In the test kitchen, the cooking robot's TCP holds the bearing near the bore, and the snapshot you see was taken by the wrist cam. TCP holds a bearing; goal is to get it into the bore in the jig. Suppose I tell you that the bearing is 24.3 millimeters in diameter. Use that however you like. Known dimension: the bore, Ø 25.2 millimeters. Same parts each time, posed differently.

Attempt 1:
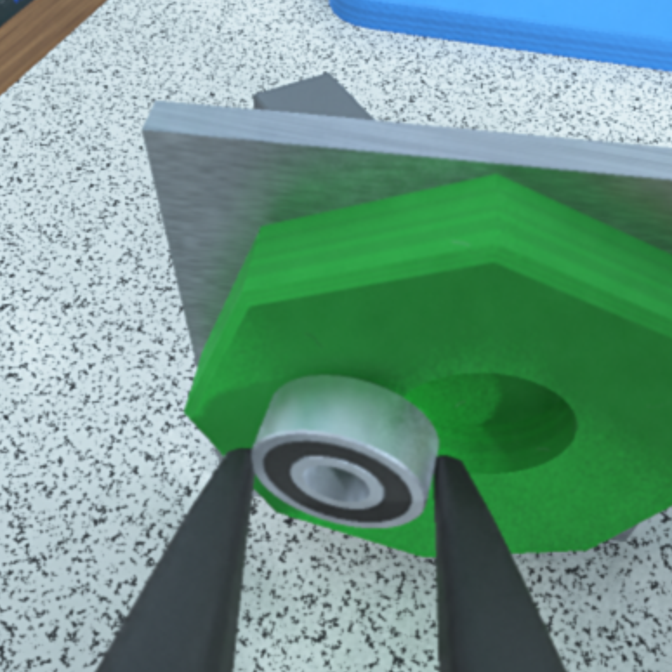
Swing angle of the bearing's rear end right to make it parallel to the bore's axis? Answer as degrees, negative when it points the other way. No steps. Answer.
7
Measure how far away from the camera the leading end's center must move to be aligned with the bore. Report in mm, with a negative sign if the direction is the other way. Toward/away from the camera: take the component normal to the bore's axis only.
-0.7
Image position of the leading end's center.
(353, 429)
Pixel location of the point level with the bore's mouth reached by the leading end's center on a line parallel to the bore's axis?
(354, 419)

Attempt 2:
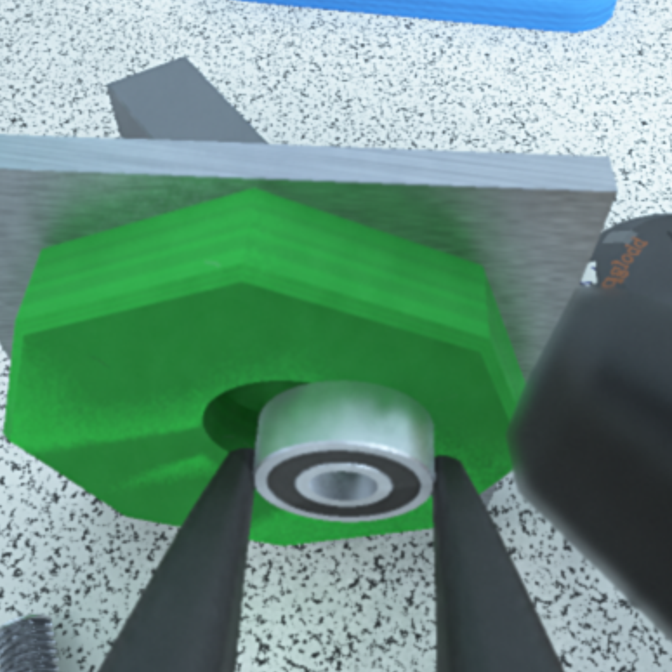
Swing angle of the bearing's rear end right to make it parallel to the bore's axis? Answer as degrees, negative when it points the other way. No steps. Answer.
0
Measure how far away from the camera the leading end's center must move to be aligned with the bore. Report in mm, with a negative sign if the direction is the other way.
1.5
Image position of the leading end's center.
(345, 428)
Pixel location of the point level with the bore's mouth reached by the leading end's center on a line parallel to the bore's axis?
(345, 427)

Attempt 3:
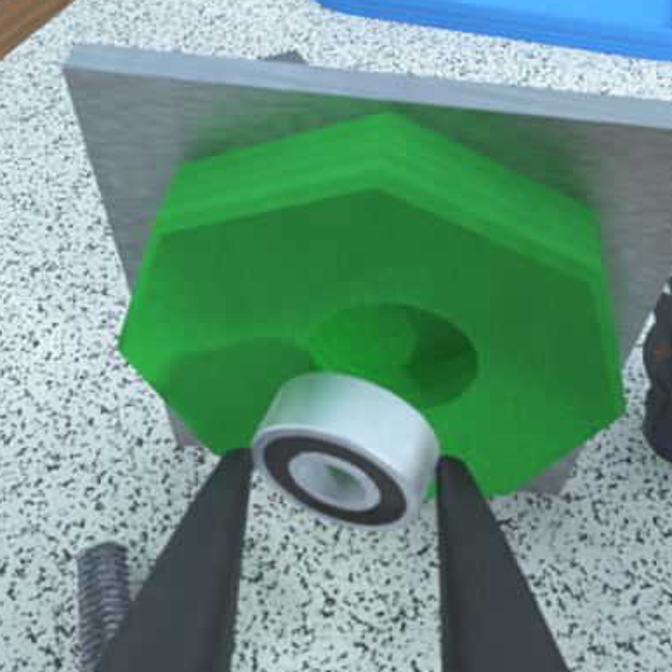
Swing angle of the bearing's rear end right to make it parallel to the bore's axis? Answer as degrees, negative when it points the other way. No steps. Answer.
12
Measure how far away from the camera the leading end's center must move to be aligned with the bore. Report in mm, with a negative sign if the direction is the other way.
-2.5
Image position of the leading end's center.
(356, 430)
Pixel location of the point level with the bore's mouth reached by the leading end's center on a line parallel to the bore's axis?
(366, 368)

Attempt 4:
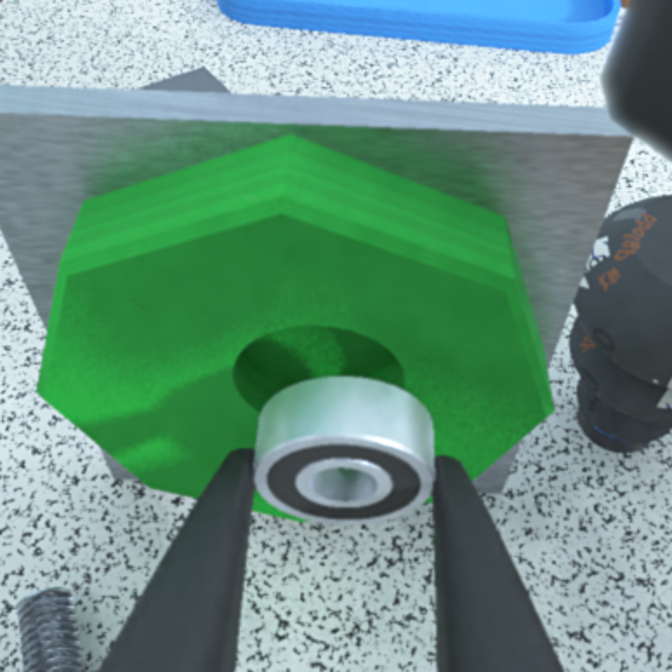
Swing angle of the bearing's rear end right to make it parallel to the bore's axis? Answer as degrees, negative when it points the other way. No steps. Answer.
0
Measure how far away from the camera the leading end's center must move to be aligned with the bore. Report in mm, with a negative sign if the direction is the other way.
-0.8
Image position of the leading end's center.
(345, 428)
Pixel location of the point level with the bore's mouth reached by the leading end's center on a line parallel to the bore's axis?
(347, 386)

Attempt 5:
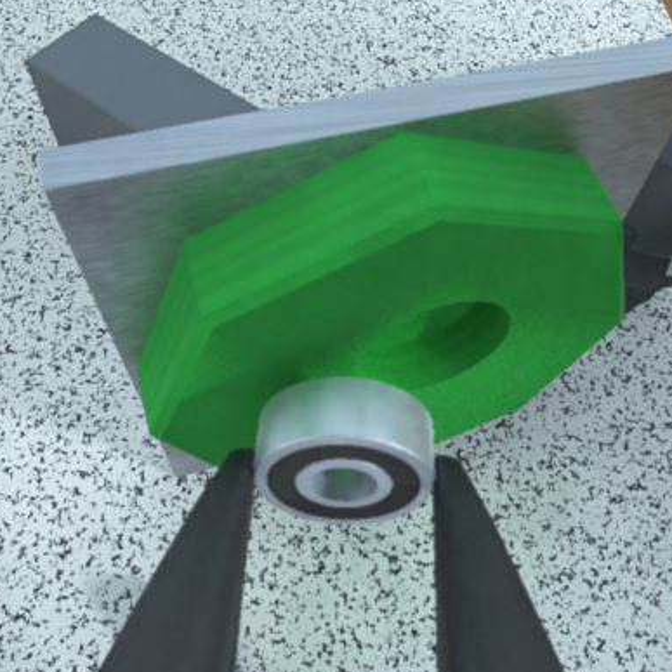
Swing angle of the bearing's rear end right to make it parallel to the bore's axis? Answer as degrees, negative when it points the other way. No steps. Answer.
16
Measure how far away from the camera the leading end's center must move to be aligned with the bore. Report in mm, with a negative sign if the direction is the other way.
5.2
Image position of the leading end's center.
(345, 428)
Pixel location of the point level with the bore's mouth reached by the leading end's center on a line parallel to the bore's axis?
(327, 372)

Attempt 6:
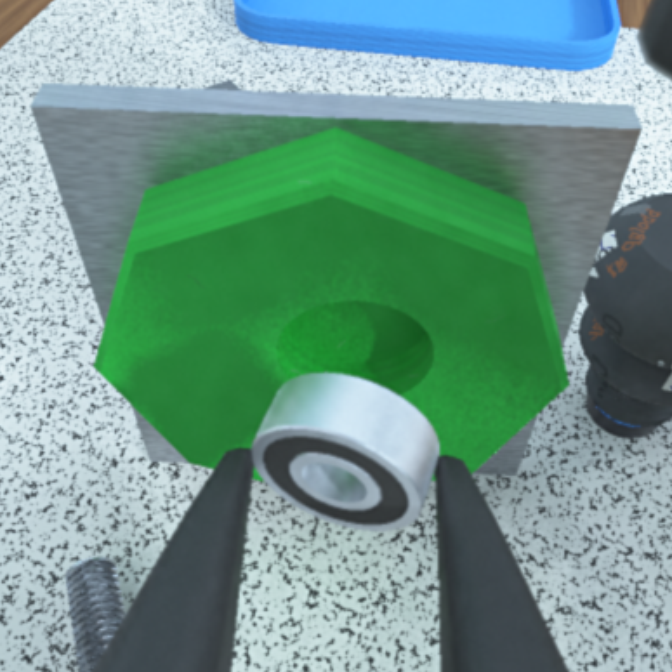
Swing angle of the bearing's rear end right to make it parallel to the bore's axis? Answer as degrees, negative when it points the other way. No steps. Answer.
17
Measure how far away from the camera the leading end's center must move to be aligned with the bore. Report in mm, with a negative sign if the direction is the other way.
4.3
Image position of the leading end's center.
(355, 430)
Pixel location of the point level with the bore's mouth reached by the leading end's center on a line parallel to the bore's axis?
(358, 338)

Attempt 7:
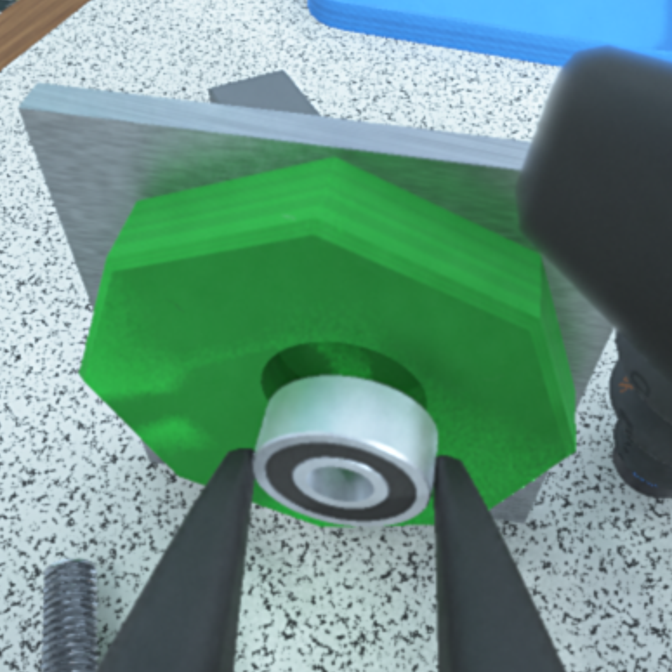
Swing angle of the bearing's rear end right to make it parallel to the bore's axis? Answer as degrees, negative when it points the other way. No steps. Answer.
0
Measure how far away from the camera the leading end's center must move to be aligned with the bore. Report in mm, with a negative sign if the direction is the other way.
2.7
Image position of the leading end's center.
(351, 429)
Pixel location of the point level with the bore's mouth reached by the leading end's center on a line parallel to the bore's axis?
(359, 389)

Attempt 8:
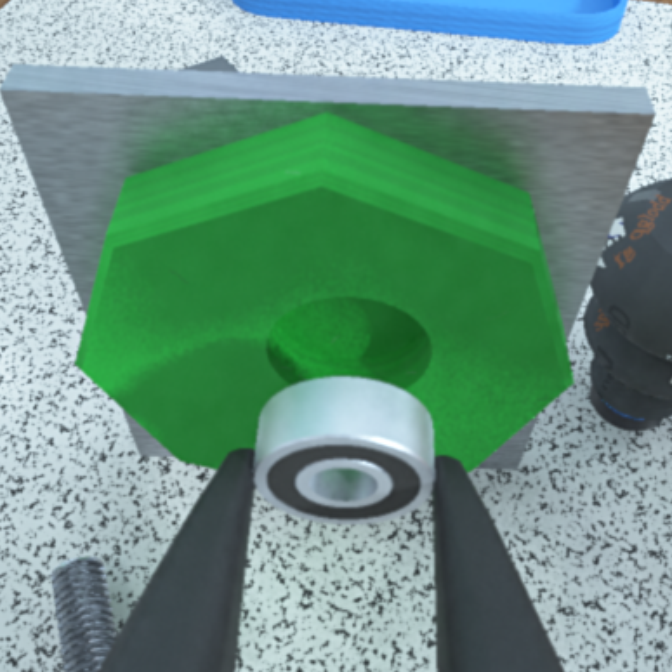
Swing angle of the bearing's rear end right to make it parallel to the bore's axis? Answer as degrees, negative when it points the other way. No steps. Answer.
0
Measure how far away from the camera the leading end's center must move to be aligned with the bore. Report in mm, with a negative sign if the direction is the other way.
0.0
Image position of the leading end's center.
(345, 428)
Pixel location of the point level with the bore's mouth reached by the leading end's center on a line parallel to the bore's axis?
(349, 353)
